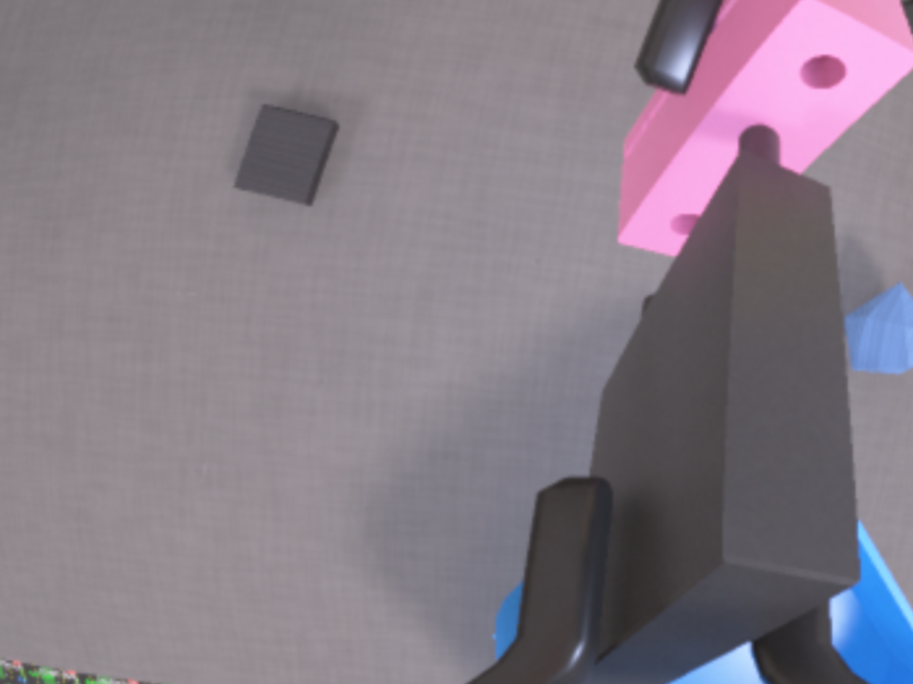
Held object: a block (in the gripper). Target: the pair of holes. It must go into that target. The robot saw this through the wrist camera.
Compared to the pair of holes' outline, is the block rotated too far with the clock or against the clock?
against
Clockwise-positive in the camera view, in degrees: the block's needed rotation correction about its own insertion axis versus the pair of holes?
3.9°
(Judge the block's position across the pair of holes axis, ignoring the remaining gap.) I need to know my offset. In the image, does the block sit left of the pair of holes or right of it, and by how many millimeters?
Left of it, 6.5 mm
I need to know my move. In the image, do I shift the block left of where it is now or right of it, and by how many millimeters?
Right of it, 6.5 mm
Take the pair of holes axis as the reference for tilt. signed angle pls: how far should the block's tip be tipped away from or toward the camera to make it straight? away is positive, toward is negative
-12.9°
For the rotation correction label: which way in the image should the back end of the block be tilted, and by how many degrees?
Right, 4.3°
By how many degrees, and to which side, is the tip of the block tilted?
4.3° to the right
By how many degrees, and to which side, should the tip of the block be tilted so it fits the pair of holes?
4.3° to the left
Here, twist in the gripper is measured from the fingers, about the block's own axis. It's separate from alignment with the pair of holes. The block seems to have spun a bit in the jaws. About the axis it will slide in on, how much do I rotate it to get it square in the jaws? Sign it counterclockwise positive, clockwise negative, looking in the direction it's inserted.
28.2°
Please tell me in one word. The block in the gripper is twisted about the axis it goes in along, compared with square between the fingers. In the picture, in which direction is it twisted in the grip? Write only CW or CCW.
CW
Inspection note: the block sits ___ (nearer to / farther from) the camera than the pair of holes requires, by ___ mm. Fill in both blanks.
Farther from, 10.7 mm
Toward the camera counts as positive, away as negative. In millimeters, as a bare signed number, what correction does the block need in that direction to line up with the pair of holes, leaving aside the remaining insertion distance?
10.7
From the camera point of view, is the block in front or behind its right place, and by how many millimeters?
Behind, 10.7 mm
